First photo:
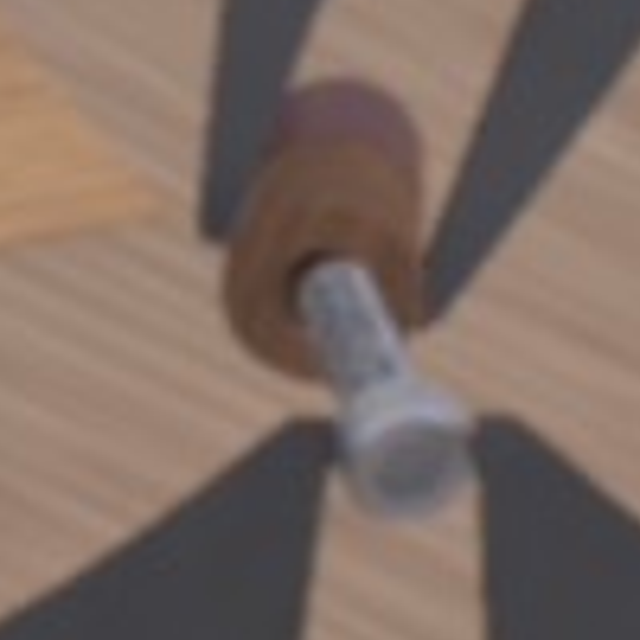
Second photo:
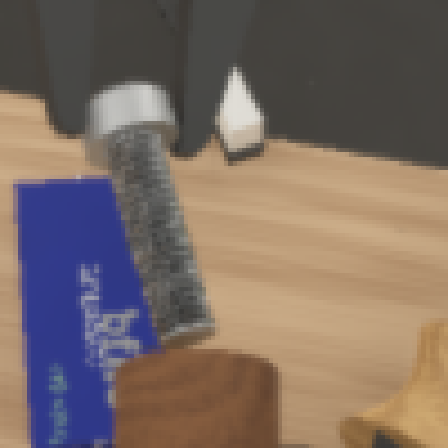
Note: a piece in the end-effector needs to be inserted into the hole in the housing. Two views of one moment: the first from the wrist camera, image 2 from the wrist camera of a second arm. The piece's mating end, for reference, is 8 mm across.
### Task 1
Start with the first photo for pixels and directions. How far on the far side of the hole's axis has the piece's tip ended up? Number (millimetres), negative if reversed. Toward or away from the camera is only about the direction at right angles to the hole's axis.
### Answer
-1.9

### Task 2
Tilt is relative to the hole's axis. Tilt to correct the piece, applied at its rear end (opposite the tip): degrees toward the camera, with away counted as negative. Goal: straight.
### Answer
4°

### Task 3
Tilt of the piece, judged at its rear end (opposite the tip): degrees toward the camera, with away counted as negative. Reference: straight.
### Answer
-4°

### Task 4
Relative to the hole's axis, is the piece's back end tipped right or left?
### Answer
Right

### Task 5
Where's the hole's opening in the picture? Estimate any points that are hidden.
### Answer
(321, 296)

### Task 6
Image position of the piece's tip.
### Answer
(335, 295)

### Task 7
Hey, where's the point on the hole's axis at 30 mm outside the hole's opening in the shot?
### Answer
(303, 430)

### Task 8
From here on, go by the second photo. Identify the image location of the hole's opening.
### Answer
(196, 371)

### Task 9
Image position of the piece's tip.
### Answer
(188, 339)

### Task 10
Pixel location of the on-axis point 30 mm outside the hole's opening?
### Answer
(195, 146)

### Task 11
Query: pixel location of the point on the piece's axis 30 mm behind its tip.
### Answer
(124, 120)

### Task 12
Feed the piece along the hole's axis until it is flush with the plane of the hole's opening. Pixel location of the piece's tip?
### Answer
(188, 367)

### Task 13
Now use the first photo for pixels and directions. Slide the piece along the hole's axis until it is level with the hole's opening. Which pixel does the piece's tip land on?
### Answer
(337, 281)
